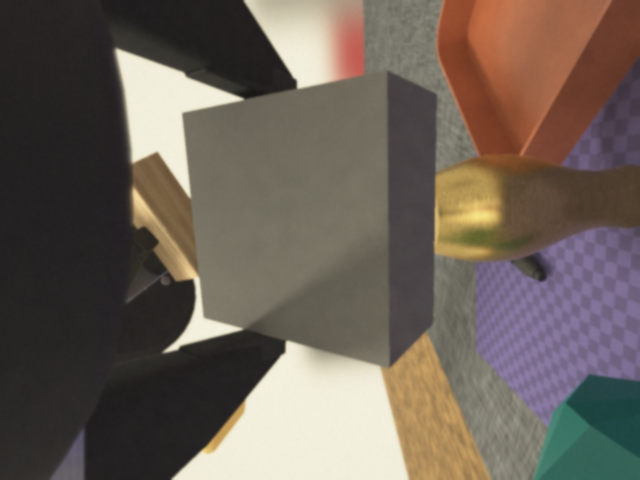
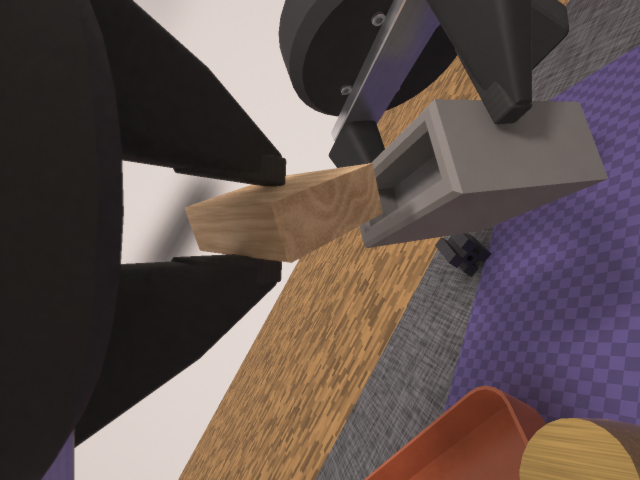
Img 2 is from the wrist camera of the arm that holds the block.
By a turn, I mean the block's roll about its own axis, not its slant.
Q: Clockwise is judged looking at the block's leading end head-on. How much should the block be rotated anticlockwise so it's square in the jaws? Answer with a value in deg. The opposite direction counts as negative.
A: 2
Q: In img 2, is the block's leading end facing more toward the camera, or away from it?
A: away
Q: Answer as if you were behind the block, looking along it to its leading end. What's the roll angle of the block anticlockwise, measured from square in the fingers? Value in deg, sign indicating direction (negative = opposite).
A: 2
